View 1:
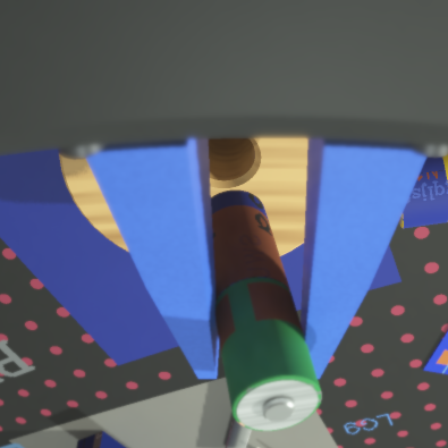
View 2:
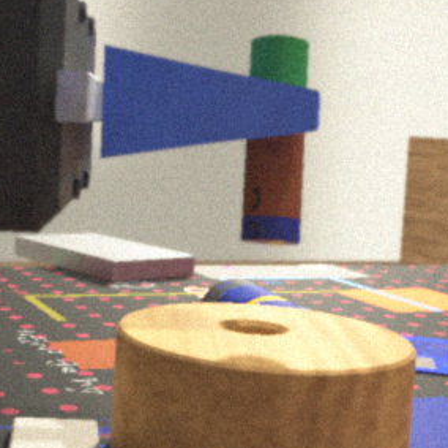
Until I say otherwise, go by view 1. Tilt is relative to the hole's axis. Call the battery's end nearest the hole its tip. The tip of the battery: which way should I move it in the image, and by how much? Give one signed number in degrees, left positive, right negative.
-10°

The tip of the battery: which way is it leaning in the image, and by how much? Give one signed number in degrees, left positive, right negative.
10°

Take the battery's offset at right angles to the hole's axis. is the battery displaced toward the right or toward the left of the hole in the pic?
toward the right

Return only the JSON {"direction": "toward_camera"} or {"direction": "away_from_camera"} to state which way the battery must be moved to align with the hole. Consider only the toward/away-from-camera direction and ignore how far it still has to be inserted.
{"direction": "toward_camera"}

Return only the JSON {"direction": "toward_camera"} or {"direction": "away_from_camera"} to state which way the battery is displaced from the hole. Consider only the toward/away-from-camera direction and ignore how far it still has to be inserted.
{"direction": "away_from_camera"}

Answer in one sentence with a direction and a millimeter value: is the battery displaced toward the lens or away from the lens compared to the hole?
It is displaced 2.6 mm away from the lens.
